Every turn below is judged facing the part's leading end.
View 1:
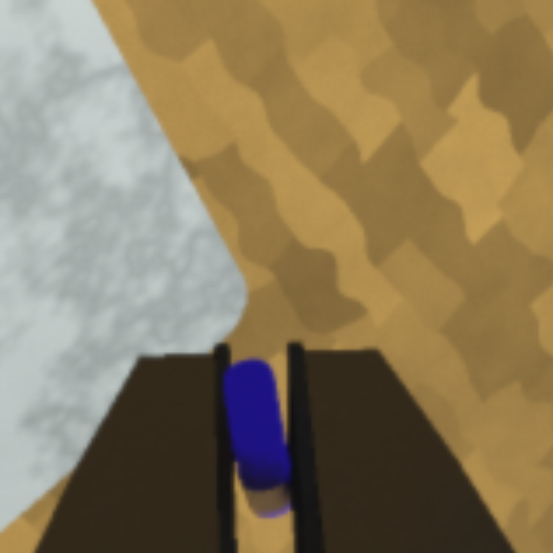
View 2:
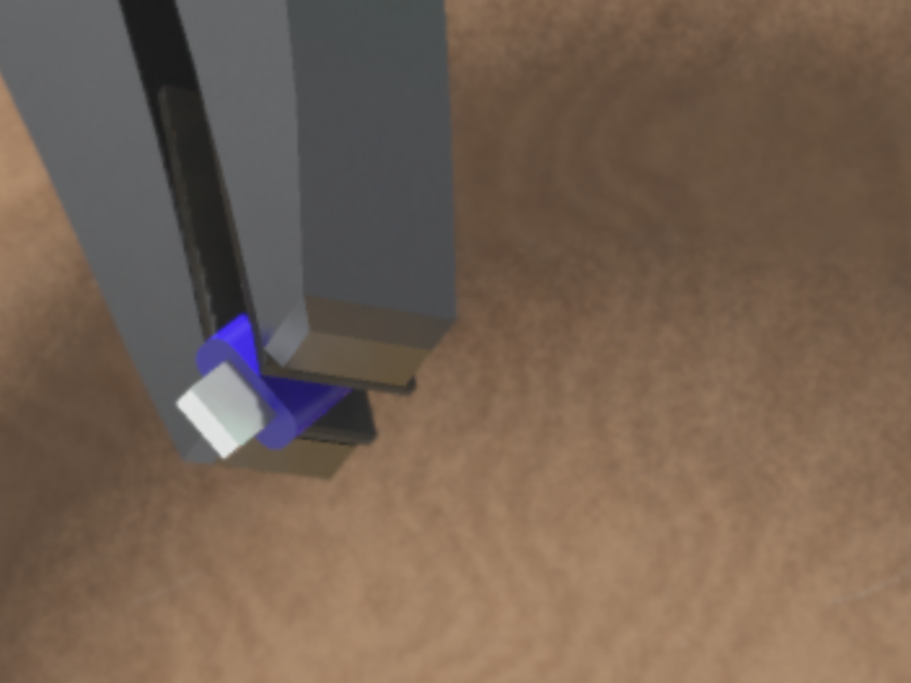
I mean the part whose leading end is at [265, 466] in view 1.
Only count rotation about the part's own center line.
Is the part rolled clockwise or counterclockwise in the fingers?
Clockwise
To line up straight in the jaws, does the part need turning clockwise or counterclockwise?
Counterclockwise
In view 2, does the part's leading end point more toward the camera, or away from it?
Toward
